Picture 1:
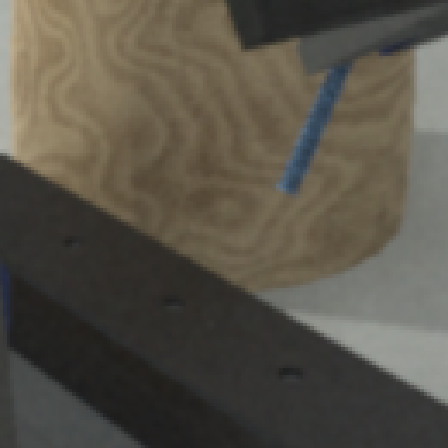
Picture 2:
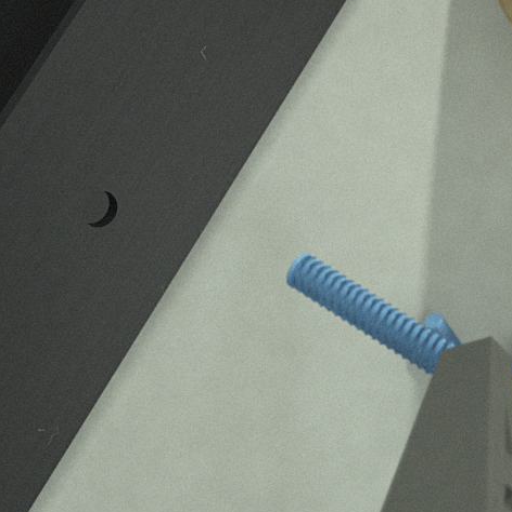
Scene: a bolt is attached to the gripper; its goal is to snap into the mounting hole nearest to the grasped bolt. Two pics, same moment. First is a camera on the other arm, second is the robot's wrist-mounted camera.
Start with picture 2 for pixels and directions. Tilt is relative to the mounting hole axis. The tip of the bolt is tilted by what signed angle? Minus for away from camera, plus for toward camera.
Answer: +25°
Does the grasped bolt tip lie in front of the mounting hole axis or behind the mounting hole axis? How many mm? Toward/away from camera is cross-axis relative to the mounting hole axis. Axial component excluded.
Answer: 0.9 mm behind
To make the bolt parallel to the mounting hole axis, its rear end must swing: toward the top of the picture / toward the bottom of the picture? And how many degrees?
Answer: 7 degrees up
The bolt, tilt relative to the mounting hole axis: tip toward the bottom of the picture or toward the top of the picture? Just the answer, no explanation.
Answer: up
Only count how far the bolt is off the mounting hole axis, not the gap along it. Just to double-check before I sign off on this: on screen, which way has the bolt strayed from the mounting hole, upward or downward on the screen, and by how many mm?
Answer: Upward, 3.2 mm
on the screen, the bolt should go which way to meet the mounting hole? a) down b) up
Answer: a
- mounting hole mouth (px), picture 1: [290, 373]
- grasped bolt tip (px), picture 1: [287, 191]
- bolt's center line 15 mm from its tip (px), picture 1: [323, 107]
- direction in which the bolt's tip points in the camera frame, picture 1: [-0.37, 0.89, 0.26]
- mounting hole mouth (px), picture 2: [100, 209]
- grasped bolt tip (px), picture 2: [297, 268]
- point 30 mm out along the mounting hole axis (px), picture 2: [253, 282]
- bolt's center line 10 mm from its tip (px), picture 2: [377, 319]
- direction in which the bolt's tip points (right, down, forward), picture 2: [-0.83, -0.50, 0.24]
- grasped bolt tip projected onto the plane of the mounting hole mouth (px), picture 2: [118, 187]
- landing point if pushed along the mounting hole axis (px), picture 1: [280, 365]
